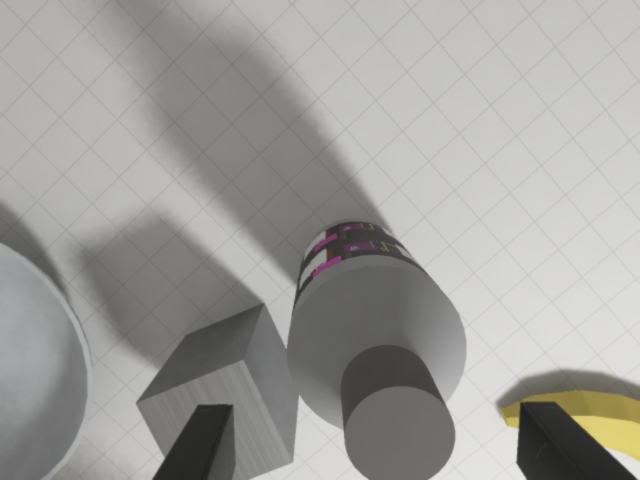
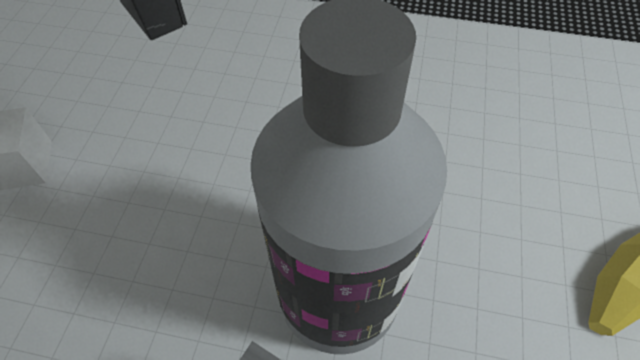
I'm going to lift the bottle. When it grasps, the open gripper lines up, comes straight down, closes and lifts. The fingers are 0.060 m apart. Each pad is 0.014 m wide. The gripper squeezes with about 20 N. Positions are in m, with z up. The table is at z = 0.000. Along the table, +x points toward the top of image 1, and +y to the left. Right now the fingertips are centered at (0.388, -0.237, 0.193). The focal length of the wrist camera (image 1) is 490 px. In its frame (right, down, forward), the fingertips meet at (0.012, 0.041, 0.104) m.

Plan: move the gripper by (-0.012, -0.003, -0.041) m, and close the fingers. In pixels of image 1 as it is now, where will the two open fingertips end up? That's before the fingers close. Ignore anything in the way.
(269, 394) and (470, 392)

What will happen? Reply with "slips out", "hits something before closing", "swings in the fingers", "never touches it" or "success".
success
